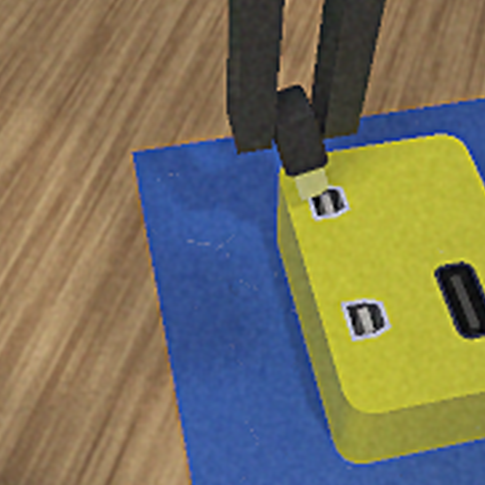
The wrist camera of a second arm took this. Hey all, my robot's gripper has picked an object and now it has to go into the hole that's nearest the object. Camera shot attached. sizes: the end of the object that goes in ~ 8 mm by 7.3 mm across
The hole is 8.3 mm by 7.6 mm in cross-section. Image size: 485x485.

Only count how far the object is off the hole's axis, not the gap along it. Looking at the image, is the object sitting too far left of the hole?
Yes

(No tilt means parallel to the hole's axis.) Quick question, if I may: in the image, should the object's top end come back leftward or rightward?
It should come back 13° rightward.

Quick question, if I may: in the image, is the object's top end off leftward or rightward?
It is off 13° leftward.

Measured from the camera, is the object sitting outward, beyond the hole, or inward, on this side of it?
Inward

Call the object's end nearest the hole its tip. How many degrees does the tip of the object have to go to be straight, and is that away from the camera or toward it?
5°, toward the camera
